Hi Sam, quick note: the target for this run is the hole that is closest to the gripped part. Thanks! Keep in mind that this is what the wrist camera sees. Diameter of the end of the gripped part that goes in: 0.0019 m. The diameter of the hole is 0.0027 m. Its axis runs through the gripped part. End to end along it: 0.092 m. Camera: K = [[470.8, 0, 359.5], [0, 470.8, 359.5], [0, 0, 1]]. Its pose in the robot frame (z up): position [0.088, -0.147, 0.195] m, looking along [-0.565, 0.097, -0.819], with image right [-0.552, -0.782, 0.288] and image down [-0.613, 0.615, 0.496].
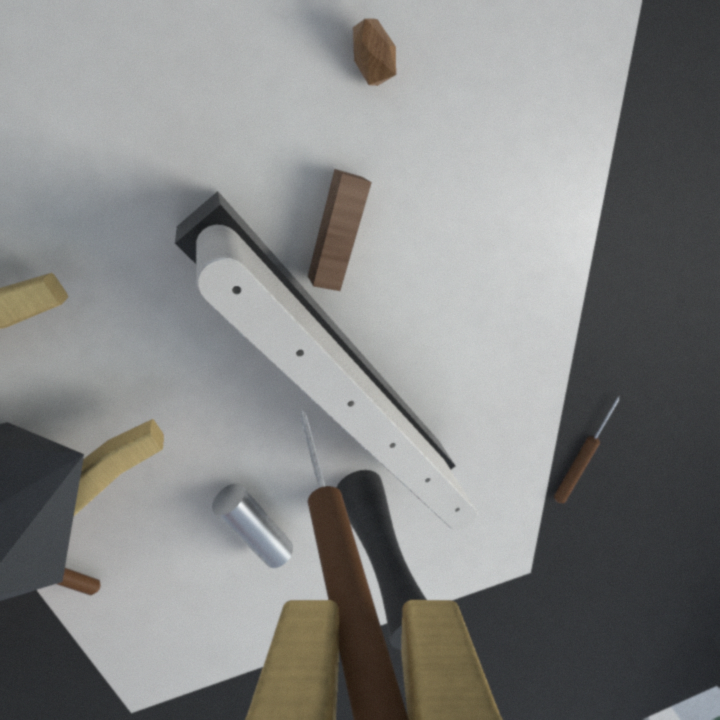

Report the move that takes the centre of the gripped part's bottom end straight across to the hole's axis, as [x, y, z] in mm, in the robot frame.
[3.9, -7.4, 0.0]
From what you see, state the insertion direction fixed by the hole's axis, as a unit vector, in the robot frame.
[0.00, 0.00, -1.00]
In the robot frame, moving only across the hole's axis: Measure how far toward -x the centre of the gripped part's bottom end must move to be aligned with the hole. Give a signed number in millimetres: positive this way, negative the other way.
-3.9
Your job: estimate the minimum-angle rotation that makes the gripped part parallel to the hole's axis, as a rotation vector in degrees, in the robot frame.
[2, -1, 0]
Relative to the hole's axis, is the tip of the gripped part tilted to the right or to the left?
right
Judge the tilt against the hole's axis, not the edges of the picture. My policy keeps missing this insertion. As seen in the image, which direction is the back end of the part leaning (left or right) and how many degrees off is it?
Left, 2.0 degrees
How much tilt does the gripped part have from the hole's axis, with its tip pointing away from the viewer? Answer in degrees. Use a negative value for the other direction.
+0.7
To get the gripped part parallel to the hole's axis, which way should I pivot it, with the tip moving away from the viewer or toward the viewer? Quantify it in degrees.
0.7 degrees toward
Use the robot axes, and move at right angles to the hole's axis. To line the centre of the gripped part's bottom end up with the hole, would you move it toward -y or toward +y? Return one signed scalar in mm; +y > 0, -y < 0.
-7.4
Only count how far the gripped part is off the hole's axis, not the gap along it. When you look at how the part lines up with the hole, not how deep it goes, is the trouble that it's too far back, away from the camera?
Yes
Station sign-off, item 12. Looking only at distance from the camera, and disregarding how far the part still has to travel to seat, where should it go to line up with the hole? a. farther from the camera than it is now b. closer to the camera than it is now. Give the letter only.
b
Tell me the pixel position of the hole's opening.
[300, 353]
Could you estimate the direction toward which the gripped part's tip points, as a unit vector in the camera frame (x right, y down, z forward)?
[-0.25, -0.50, 0.83]
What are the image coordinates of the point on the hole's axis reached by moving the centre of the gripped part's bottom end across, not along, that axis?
[313, 388]
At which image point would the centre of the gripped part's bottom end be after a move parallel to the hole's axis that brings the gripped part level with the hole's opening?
[290, 373]
